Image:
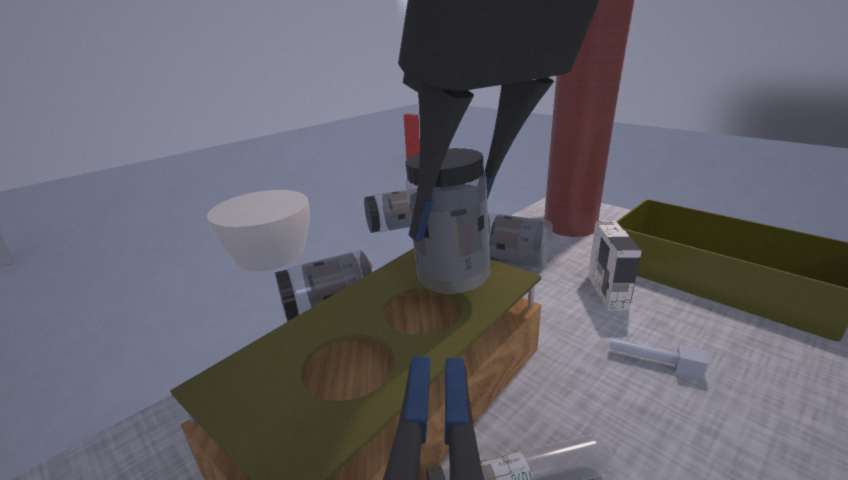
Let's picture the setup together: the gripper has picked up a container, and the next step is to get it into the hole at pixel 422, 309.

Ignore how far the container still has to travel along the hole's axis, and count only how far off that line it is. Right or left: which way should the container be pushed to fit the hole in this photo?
It should be pushed to the left.
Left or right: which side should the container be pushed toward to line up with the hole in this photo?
left
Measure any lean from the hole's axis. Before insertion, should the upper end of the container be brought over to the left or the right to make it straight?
right
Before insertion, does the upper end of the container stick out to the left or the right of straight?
left
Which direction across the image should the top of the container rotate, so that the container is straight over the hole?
Right
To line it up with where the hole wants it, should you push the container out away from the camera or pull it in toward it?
Pull in
